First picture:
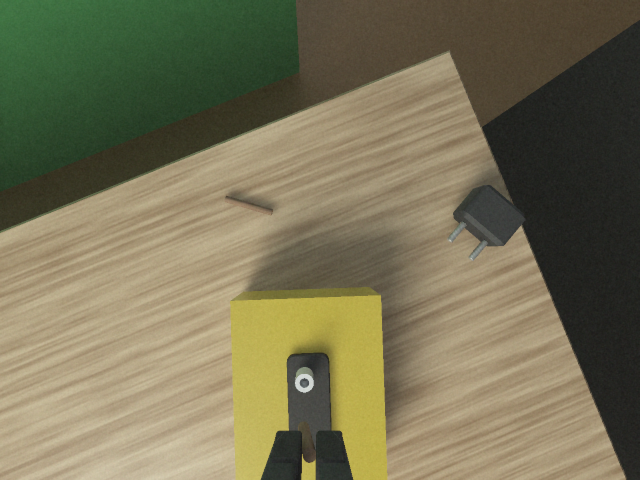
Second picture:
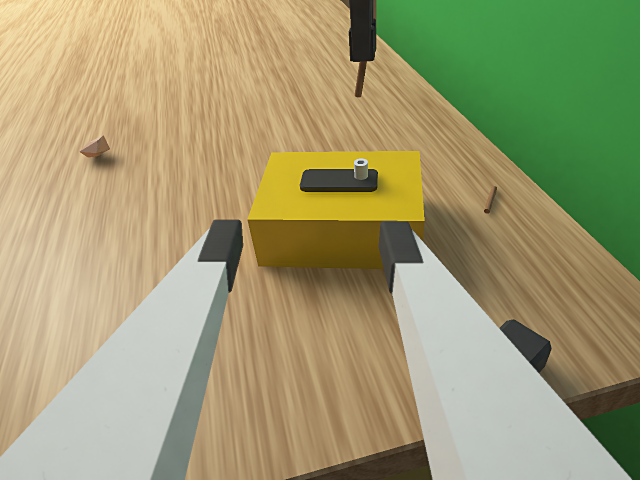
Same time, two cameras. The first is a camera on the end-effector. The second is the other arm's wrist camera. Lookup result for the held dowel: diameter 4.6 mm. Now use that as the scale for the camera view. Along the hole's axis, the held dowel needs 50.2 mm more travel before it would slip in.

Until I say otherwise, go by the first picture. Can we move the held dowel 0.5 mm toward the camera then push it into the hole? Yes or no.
No. Tilt the held dowel's rear end 4° left and 10° away from the camera, pivoting on its tip. Then make that move, and slide it straight in.
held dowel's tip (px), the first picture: [303, 427]
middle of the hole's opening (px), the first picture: [304, 383]
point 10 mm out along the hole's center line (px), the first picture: [304, 389]
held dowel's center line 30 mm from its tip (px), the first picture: [308, 451]
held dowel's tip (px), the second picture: [357, 95]
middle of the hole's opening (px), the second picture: [360, 162]
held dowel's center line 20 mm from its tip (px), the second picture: [362, 66]
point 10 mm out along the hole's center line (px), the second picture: [360, 150]
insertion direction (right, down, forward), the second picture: [0.08, 0.75, 0.66]
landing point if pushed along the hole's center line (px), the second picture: [360, 162]
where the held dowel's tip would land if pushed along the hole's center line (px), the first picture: [304, 384]
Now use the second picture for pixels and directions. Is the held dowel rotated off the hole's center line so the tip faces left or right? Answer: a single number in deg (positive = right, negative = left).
-10
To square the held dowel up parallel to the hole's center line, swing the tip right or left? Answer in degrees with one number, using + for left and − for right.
-10
